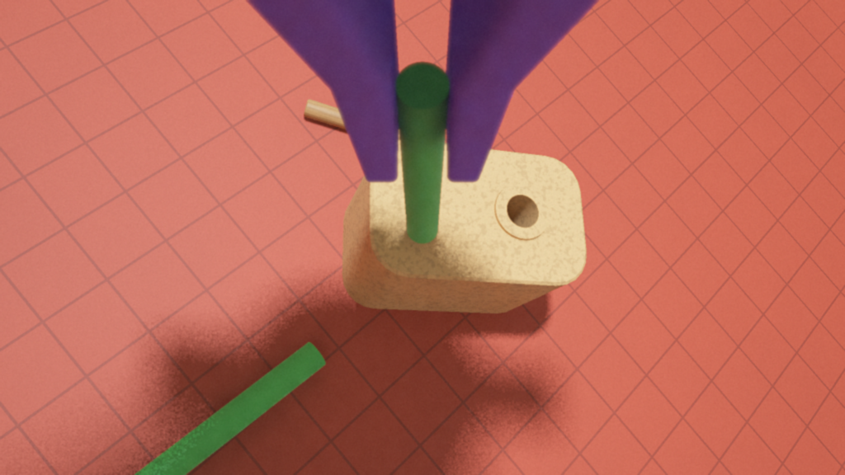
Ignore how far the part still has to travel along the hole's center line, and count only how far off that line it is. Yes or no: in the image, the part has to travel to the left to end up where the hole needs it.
No
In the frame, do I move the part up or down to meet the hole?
up
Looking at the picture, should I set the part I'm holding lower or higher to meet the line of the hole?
higher
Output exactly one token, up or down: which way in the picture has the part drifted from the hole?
down
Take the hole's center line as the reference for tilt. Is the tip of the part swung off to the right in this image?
Yes.
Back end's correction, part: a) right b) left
a
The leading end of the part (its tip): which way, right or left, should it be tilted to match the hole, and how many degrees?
Left, 16.7°
